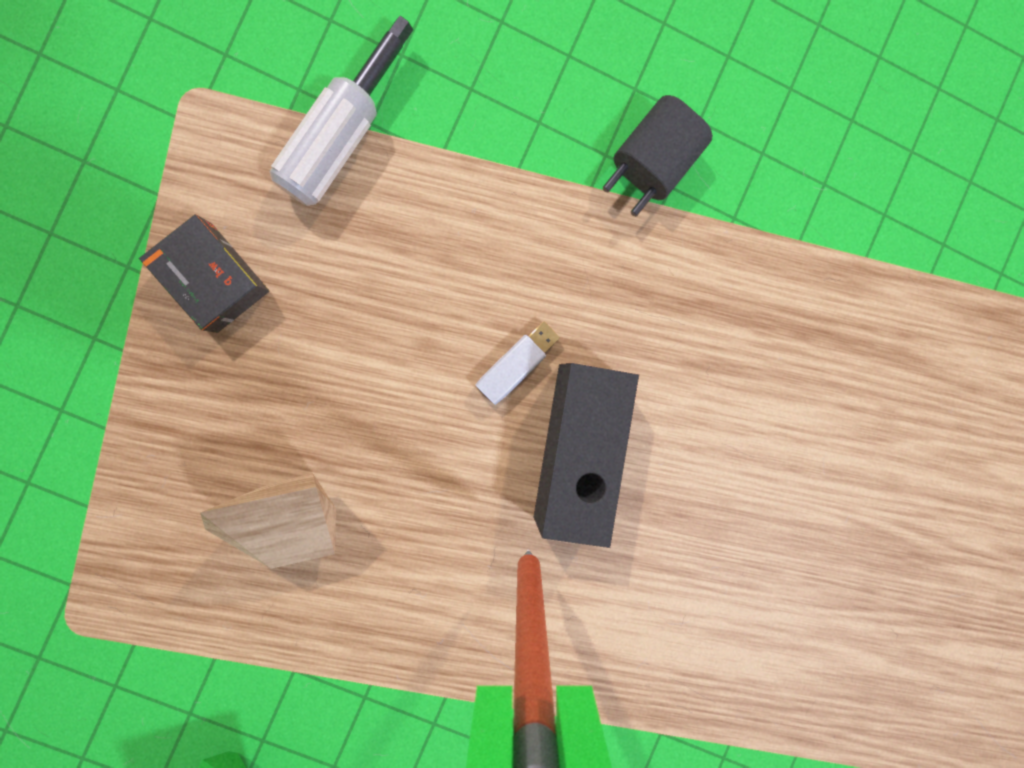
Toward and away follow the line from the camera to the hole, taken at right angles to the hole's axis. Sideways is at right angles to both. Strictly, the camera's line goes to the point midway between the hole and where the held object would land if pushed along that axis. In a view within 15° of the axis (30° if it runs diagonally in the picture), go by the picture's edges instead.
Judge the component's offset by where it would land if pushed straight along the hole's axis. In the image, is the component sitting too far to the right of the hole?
No
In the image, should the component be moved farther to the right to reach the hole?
Yes
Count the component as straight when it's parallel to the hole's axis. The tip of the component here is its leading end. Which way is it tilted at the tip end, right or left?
right
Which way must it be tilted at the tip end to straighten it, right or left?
left
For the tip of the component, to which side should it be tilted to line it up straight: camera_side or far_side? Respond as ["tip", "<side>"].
["tip", "camera_side"]
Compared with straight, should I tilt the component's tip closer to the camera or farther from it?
Closer to the camera.
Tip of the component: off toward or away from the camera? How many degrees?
Away, 3.3°
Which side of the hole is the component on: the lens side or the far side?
the far side
